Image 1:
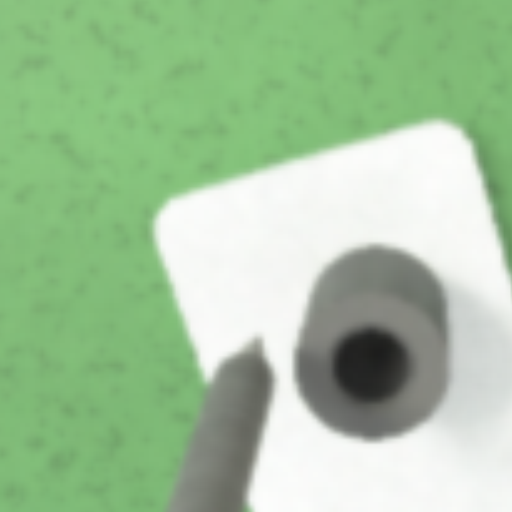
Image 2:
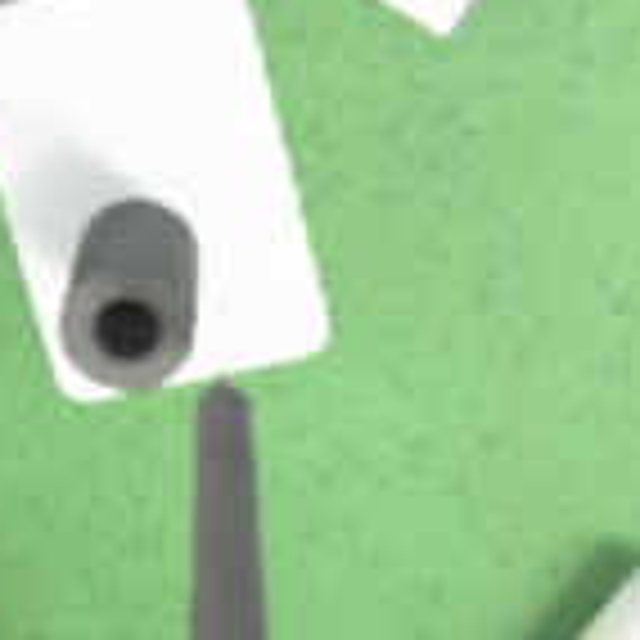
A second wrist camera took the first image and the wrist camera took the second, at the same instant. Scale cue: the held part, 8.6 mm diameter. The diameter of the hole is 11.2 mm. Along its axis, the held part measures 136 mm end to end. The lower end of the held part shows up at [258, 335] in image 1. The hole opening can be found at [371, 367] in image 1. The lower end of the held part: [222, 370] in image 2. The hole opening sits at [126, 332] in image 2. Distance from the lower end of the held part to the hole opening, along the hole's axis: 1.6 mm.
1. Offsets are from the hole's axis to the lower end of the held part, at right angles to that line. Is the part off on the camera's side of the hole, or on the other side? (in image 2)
the other side
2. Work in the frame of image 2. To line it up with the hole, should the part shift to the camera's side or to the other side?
the camera's side
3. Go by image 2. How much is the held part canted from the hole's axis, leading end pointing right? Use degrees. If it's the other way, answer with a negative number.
-1
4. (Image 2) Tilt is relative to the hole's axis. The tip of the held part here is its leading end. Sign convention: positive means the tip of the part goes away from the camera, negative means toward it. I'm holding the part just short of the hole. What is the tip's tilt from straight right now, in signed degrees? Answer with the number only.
6
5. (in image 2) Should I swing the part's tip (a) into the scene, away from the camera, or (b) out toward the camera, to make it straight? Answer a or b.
b
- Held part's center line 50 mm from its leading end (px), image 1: [213, 485]
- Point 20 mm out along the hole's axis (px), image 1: [367, 408]
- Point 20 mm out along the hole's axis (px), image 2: [116, 386]
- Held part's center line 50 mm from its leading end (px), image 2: [225, 498]
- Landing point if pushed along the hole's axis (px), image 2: [222, 365]
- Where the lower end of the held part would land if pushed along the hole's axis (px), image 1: [259, 333]
